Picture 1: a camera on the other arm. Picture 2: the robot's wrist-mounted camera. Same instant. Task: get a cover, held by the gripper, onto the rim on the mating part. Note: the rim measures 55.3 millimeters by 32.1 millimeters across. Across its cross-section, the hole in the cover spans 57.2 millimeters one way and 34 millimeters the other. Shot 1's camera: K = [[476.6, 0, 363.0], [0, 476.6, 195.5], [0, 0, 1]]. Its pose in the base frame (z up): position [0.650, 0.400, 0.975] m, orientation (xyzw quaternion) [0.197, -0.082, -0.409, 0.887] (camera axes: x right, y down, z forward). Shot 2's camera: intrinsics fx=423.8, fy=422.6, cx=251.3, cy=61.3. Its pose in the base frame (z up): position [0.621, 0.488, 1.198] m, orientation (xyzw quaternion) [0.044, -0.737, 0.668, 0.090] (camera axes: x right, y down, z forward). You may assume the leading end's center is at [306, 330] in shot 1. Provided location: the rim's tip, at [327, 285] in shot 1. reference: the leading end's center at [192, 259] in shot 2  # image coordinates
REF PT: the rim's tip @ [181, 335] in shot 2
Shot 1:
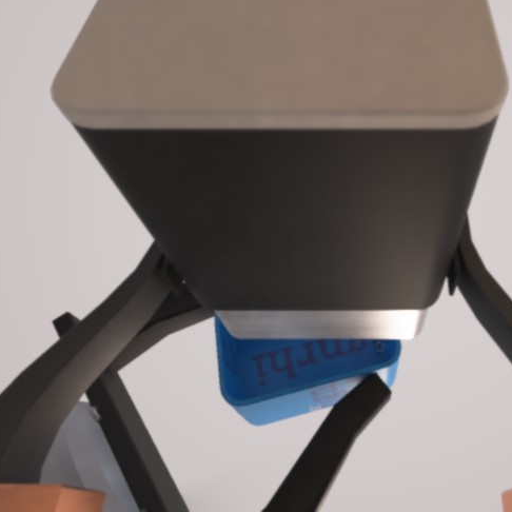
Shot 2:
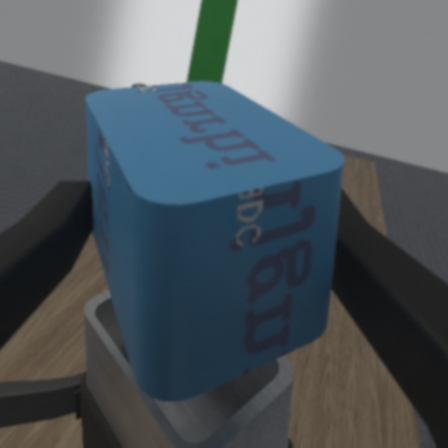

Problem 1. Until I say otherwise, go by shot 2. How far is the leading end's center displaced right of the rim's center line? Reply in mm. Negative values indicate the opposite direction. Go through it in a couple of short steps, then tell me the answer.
Leading end at [192, 259], rim at [181, 335]
Gap along the axis ≈ 29.5 mm
Pushed straight on, it lands at [190, 366]
Its miss has a component of 9.4 px right
Scale that way ≈ 4.03 px/mm
Offset = 9.4 / 4.03 = 2.3 mm
Answer: 2.3
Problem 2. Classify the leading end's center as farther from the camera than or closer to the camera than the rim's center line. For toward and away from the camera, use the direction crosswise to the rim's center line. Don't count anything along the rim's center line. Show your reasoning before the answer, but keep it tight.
Shot 2: leading end at [192, 259], rim at [181, 335]
Shot 1: leading end at [306, 330], rim at [327, 285]
Let g be the gap along the axis, d the offset away from shot 2's camera, and s the offset to the right in shot 2
s ≈ 2.3 mm
In shot 2 it looks 14.4 mm out along the axis: 0.71 g + 0.71 d - 0.01 s = 14.4
In shot 1 it looks -9.2 mm across the axis (right is positive): 0.9 d - 0.43 s = -9.2
Solving: g = 29.4 mm, d = -9.1 mm
Answer: Closer
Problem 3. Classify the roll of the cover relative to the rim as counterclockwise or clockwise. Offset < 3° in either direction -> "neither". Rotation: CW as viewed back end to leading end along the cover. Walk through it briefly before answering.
Across its leading end, its midline runs from [107, 285] to [263, 238]
Matched to the rim, that would run from [114, 300] to [252, 229]
So it's rolled about 15° clockwise
Answer: Clockwise
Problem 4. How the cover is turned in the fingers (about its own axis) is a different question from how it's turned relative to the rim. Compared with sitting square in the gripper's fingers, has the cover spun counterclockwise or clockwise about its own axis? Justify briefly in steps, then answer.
Across its leading end, its midline runs from [107, 285] to [263, 238]
Square in the fingers, that would run from [108, 259] to [273, 259]
So it's rolled about 25° counterclockwise
Answer: Counterclockwise
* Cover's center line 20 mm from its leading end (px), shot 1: [311, 349]
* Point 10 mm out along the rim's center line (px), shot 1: [329, 298]
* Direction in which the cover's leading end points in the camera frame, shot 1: [0.00, -0.58, -0.82]
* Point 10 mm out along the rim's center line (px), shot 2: [182, 303]
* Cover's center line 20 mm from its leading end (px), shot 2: [194, 179]
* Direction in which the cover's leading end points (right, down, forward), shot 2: [-0.05, 0.98, 0.21]
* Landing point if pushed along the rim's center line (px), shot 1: [296, 295]
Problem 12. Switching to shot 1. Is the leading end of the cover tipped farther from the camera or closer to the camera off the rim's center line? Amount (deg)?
0°
